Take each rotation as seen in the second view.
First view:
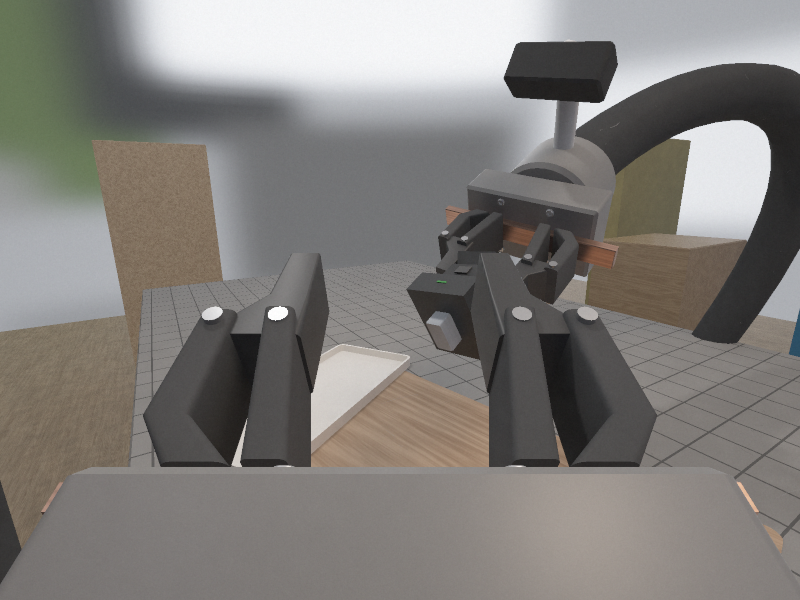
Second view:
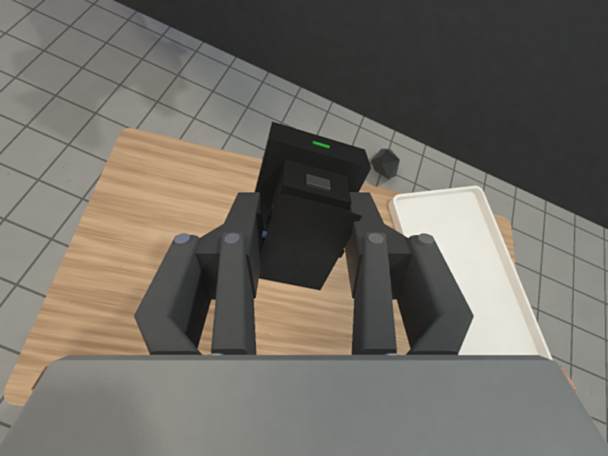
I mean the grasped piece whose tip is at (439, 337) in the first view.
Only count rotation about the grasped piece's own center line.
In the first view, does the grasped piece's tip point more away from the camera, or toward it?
Toward

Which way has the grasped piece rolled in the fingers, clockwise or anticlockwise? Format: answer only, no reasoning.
Clockwise

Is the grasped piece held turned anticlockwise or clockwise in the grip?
Clockwise
